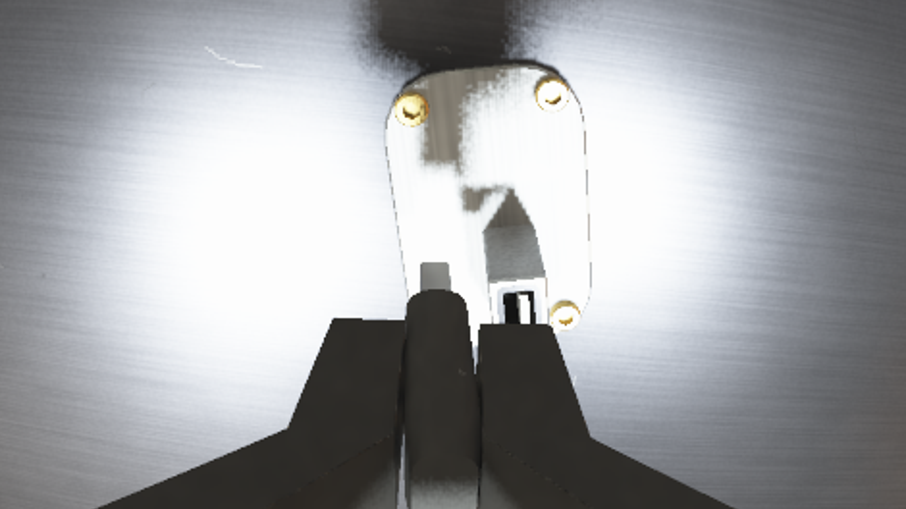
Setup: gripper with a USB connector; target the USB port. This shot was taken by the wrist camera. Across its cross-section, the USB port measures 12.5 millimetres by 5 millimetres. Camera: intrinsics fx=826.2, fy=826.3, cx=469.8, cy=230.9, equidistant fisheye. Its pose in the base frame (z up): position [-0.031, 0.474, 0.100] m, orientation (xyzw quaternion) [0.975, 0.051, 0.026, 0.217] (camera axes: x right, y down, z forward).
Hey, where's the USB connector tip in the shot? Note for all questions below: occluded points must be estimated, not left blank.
[433, 296]

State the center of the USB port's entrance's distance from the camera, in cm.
13.4 cm

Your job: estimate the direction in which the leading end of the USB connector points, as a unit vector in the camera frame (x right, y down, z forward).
[-0.06, -0.42, 0.90]

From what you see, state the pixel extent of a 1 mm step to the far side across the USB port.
5.2

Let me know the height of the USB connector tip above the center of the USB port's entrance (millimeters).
2 mm

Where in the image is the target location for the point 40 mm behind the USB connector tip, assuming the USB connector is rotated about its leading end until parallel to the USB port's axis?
[431, 467]

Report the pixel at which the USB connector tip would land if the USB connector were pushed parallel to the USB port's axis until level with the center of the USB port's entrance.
[434, 289]

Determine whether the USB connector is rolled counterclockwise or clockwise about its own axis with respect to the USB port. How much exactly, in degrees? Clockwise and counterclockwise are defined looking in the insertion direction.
clockwise, 8°

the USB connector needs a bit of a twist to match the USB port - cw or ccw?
ccw

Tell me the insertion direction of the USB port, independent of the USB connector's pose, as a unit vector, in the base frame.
[0.00, 0.00, -1.00]

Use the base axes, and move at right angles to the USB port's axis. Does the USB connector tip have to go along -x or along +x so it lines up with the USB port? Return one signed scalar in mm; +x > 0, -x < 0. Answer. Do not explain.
15

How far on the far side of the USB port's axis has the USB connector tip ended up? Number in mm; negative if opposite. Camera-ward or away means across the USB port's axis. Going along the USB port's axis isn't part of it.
-8

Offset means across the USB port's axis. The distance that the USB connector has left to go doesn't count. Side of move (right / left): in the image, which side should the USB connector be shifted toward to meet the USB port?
Right

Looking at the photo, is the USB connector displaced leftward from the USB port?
Yes

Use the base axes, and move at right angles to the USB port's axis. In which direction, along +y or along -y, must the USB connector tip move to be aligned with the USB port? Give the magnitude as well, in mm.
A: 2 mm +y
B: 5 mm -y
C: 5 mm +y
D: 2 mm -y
B

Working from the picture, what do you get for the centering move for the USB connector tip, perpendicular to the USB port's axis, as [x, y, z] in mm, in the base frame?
[14.6, -5.2, 0.0]

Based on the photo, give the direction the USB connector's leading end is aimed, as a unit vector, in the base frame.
[-0.03, -0.01, -1.00]
